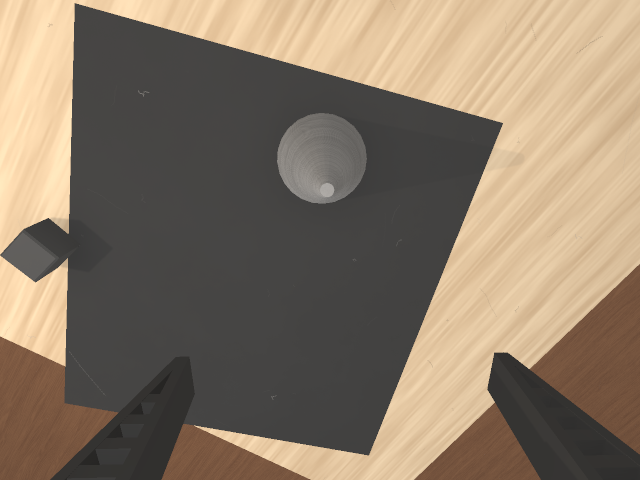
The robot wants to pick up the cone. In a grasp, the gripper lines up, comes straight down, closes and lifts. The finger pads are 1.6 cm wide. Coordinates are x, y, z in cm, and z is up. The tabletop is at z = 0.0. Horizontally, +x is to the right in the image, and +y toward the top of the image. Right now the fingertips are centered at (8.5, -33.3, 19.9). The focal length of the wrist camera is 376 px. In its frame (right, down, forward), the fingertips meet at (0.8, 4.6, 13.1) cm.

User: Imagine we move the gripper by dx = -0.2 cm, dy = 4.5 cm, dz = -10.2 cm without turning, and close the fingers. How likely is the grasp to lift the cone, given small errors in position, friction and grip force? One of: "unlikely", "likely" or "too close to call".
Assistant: likely

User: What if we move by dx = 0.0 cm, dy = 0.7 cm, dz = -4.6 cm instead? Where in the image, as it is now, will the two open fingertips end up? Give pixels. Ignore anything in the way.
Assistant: (220, 293) and (448, 291)
